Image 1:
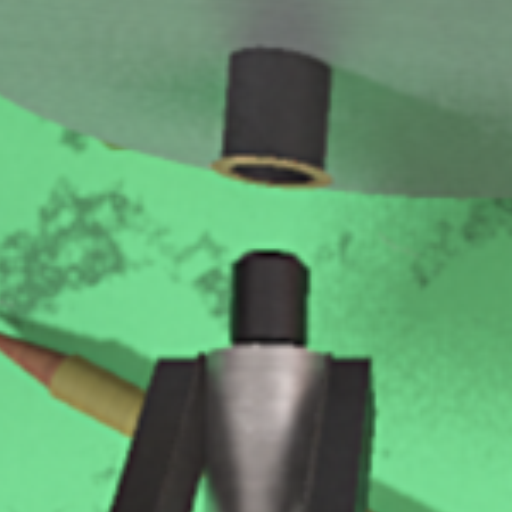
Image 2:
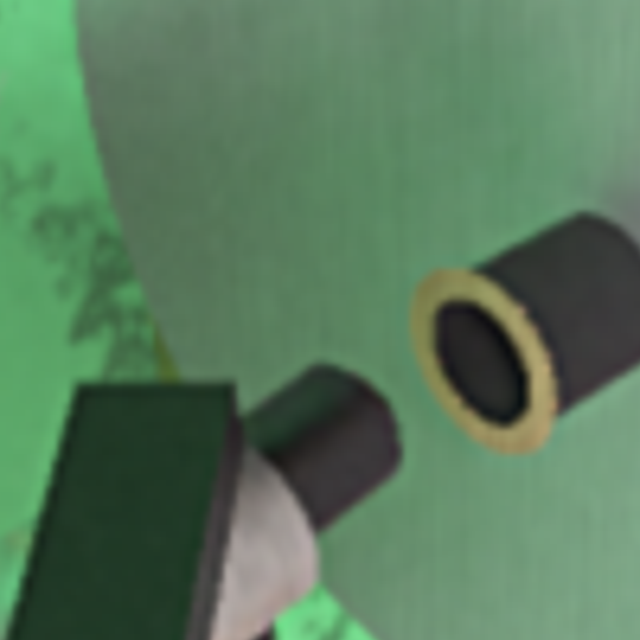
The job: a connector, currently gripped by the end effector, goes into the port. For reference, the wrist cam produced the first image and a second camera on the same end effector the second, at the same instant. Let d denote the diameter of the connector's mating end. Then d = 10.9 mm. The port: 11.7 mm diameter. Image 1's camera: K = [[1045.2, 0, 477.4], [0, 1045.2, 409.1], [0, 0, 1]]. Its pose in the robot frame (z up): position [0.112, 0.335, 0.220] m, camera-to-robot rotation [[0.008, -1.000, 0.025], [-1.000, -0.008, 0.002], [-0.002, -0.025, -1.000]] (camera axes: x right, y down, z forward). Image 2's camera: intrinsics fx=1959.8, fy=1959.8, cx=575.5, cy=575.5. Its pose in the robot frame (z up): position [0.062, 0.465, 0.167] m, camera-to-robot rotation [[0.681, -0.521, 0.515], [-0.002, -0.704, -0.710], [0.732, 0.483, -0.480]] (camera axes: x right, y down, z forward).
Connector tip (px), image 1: (270,255)
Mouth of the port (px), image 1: (272,174)
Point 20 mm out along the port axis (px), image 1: (261,318)
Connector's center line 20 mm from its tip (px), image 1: (267,398)
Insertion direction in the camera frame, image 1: [0.07, -1.00, 0.02]
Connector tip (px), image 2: (364,411)
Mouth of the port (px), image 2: (480,363)
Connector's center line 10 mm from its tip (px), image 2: (275,479)
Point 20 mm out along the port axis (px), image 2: (293,472)
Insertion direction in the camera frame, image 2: [0.68, -0.47, 0.56]
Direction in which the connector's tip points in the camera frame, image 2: [0.62, -0.56, 0.54]
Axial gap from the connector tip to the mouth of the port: 0.0110 m
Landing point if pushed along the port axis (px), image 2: (464,354)
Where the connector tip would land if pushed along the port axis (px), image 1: (276,177)
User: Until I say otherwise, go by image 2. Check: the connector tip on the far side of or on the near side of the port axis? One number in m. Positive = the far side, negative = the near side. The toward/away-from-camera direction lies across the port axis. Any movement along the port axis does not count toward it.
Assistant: +0.0015
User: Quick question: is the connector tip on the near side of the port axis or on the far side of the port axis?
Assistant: Far side
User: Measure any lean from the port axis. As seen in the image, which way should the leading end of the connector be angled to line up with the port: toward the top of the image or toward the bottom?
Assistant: bottom
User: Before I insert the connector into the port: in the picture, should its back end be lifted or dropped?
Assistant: Lifted
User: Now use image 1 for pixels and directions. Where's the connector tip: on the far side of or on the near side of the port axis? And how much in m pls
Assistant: 0.0019 m to the far side
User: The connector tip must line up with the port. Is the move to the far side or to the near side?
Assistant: Near side
